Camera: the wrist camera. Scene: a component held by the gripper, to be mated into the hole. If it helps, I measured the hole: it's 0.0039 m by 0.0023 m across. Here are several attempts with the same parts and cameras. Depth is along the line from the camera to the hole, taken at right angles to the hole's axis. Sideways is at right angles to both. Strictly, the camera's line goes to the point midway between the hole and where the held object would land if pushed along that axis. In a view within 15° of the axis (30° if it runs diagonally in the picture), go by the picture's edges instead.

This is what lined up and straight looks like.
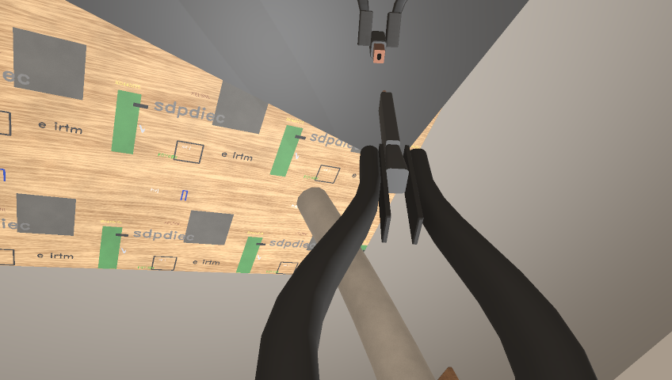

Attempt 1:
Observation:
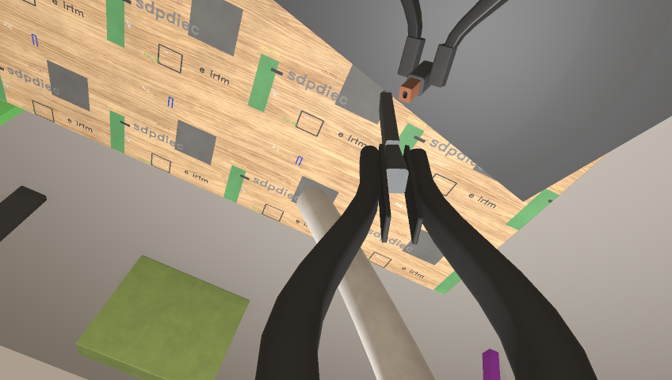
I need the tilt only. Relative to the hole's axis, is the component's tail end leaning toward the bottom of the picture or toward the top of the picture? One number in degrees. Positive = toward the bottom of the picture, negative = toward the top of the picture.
21.8

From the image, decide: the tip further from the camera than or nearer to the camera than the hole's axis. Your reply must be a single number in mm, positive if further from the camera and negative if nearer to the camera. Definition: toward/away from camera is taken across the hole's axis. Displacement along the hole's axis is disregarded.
2.9

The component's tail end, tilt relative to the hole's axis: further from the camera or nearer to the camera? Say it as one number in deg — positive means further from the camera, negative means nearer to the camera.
-22.8
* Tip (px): [384, 93]
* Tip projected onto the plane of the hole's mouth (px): [391, 87]
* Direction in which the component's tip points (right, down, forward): [0.04, -0.62, 0.78]

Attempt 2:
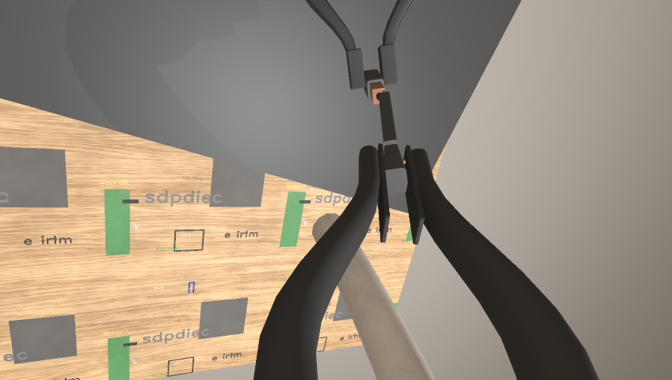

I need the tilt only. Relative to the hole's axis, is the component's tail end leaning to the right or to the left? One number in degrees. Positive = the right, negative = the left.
-8.2

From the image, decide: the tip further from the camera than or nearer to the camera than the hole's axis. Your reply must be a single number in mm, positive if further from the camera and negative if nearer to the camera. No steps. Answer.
-0.5

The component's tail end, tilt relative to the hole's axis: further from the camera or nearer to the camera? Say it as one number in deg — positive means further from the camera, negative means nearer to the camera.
4.6
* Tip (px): [384, 93]
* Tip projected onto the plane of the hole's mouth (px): [383, 92]
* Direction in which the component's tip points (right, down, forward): [0.04, -0.62, 0.78]

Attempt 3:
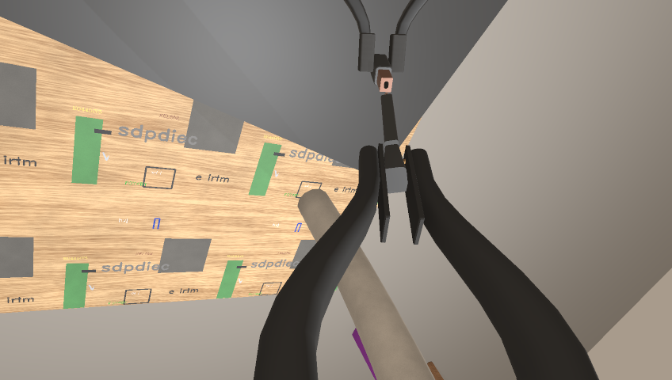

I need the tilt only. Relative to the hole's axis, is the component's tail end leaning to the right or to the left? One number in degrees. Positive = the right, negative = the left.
-5.6

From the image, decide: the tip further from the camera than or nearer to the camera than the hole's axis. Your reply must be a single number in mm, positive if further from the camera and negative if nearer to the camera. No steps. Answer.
-1.8

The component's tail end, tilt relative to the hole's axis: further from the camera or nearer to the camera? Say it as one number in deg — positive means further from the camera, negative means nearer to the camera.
-4.0
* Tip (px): [386, 95]
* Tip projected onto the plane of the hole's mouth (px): [382, 83]
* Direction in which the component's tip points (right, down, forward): [0.06, -0.60, 0.80]

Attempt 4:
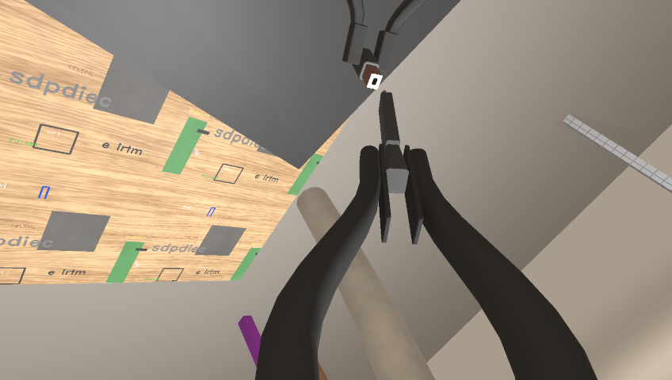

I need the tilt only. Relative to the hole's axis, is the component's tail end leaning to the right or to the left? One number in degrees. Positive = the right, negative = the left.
-9.3

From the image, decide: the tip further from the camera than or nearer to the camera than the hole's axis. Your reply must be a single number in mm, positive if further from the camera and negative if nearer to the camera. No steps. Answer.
1.3

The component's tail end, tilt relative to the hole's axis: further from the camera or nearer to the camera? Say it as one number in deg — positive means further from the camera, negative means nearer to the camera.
-9.3
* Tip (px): [384, 93]
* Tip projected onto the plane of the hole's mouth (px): [377, 82]
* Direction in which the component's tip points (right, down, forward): [0.04, -0.62, 0.78]
